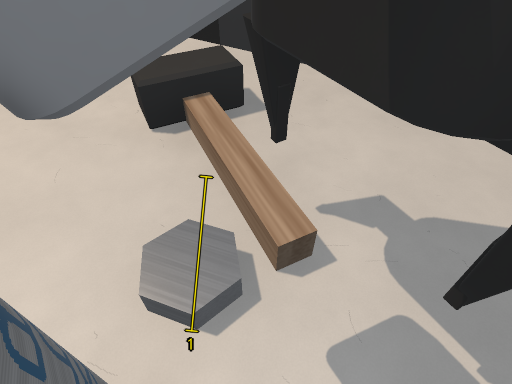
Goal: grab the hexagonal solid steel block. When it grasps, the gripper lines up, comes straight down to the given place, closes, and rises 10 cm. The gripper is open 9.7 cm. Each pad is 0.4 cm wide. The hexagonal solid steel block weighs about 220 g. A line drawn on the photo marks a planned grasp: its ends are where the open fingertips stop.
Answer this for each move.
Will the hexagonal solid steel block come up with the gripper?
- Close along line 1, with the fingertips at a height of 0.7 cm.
Yes.
